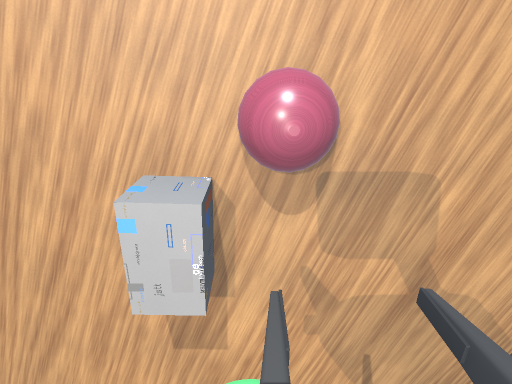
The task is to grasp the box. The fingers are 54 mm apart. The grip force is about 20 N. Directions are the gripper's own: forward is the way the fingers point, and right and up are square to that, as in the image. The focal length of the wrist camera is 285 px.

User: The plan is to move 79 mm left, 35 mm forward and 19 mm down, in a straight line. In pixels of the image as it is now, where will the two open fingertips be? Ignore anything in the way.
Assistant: [125, 280] and [227, 278]

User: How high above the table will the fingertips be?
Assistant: 21 mm

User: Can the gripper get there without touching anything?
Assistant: No.

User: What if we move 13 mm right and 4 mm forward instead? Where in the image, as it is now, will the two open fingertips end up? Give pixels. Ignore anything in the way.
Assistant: [311, 288] and [442, 286]

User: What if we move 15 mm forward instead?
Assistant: [278, 272] and [399, 271]

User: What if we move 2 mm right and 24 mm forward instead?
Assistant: [281, 260] and [395, 259]

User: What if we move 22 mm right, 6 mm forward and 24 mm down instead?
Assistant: [326, 328] and [446, 326]
